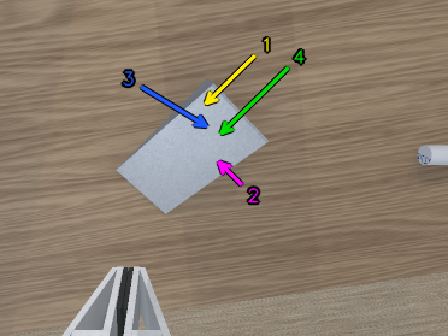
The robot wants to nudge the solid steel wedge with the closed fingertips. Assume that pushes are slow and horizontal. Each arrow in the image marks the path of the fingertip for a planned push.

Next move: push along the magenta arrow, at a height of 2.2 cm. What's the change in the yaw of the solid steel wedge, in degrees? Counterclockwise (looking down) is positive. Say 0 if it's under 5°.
0
